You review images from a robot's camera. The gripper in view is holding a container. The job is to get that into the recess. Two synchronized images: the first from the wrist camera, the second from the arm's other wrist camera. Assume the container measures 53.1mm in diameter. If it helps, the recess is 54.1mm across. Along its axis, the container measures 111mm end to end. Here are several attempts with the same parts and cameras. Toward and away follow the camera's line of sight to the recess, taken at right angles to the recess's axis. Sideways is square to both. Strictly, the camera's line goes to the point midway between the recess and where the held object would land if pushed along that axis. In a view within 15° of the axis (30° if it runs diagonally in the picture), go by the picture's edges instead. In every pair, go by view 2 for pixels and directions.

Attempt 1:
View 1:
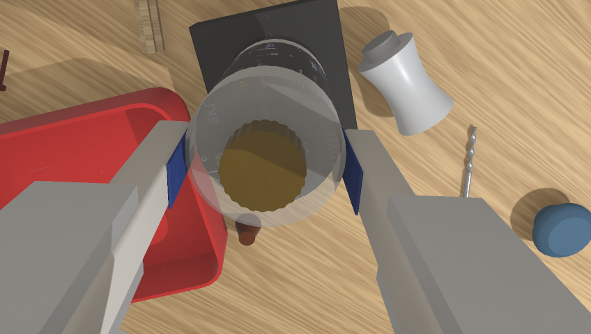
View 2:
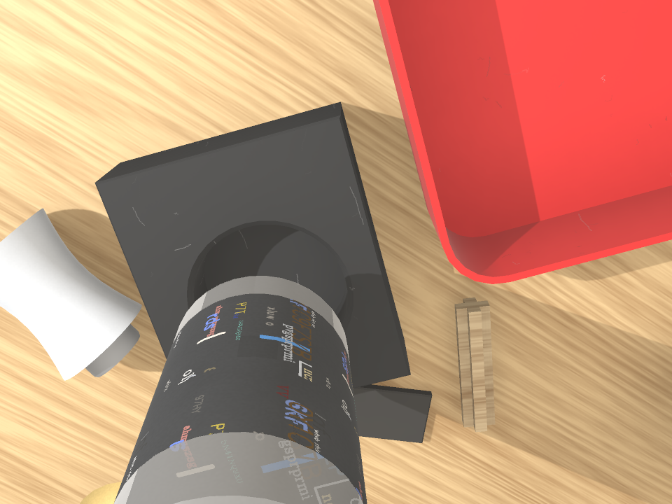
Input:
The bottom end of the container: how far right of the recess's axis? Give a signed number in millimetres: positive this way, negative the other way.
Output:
1.0
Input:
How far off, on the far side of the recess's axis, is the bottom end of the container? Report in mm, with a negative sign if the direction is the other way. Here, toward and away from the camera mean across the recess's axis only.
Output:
3.9

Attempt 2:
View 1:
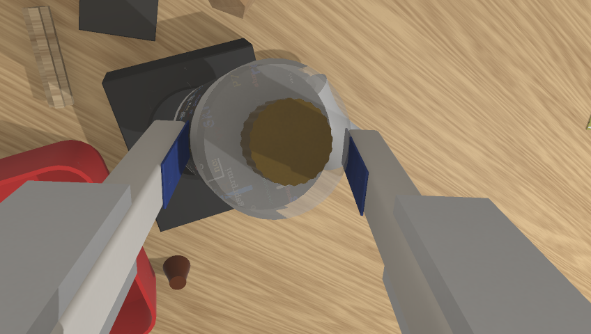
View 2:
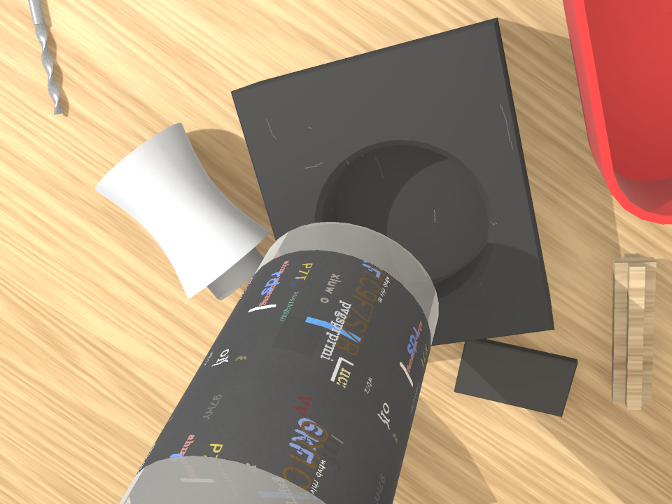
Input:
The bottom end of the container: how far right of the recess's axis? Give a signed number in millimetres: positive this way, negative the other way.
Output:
-5.8
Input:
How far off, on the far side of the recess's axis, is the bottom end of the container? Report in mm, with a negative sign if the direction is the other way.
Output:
14.3

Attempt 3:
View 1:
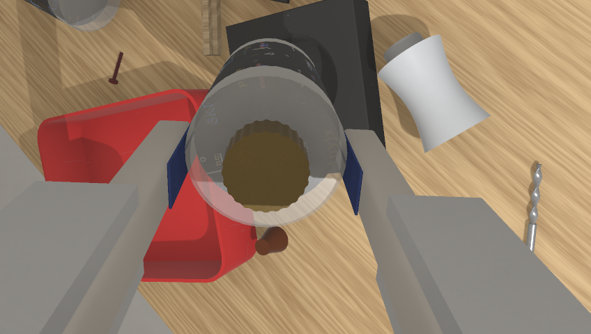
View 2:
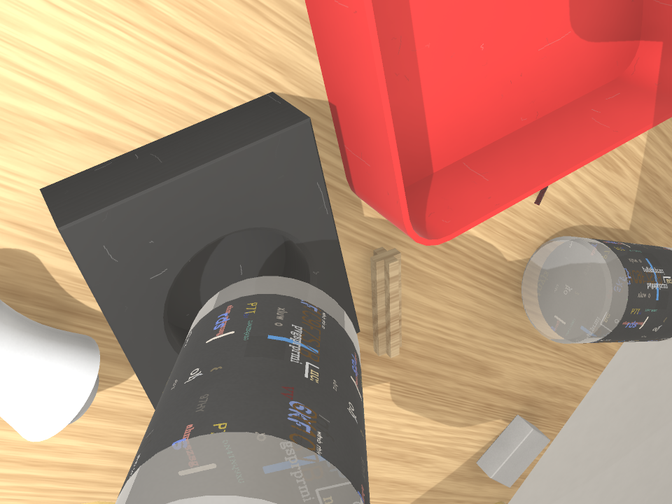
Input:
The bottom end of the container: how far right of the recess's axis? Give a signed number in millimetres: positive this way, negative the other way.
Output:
-2.3
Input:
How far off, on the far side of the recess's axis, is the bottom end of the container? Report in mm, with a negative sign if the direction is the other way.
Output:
-4.8

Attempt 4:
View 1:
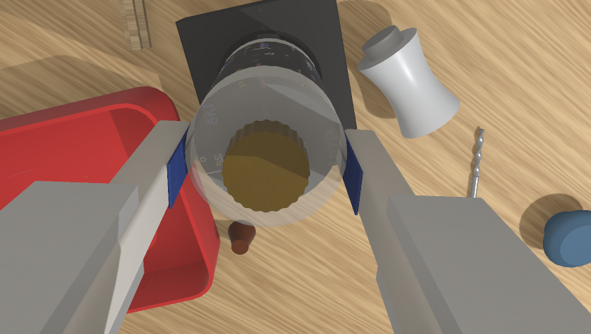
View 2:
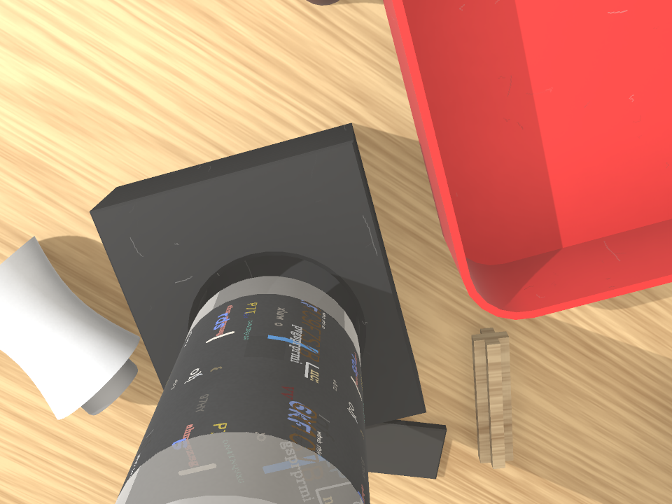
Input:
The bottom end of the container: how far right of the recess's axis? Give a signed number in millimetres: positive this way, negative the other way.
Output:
0.0
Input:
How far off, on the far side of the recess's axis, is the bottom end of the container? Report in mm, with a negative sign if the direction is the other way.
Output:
0.0
